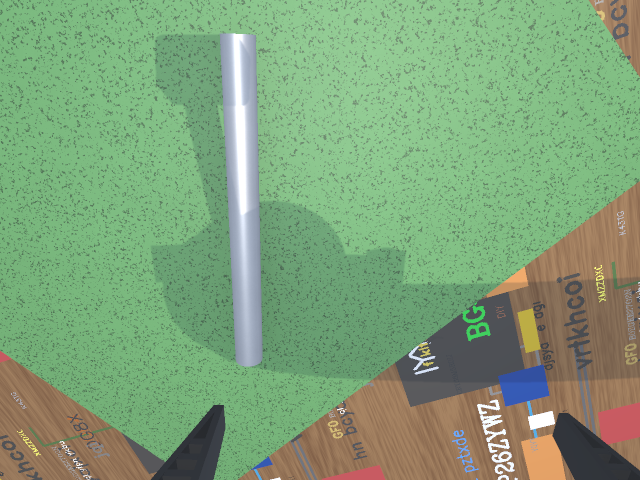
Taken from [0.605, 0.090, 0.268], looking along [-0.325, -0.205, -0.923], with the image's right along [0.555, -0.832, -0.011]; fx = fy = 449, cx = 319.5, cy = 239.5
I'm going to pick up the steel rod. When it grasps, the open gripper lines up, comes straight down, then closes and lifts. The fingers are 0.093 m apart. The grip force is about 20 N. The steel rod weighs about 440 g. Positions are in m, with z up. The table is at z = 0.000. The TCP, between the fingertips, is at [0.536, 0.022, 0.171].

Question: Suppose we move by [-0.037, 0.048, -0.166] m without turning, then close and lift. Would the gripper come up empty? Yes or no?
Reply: No
